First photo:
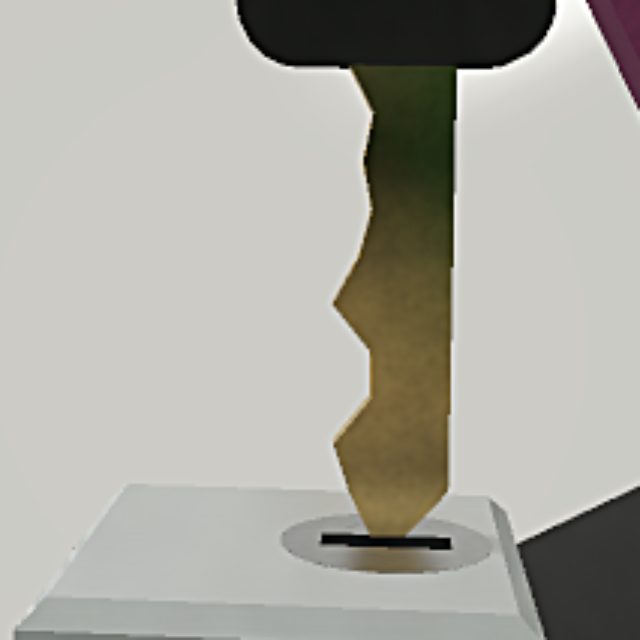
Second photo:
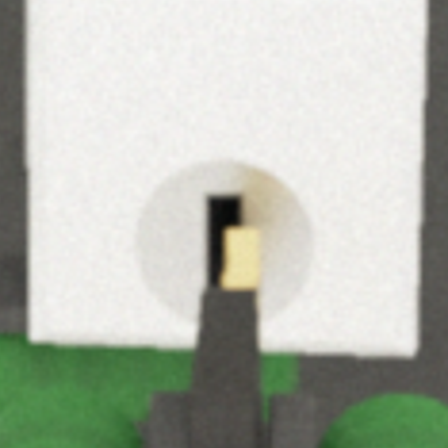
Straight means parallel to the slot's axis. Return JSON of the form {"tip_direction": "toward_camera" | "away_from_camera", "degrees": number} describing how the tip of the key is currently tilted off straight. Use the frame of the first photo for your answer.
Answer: {"tip_direction": "toward_camera", "degrees": 2}
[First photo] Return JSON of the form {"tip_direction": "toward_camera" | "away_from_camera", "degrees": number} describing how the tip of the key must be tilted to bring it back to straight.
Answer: {"tip_direction": "away_from_camera", "degrees": 2}
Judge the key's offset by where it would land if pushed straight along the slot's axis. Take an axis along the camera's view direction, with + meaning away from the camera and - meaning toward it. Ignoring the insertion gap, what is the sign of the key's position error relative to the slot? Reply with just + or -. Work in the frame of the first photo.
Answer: +
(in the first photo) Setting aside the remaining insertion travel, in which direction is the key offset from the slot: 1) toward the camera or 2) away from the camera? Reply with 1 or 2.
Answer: 2
